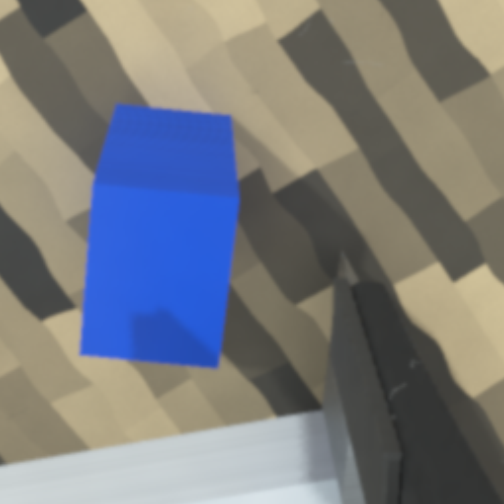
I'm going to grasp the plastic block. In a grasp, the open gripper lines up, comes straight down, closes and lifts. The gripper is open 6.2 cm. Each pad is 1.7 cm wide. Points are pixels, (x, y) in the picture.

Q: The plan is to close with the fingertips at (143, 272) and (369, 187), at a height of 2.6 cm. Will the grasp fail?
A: Yes.
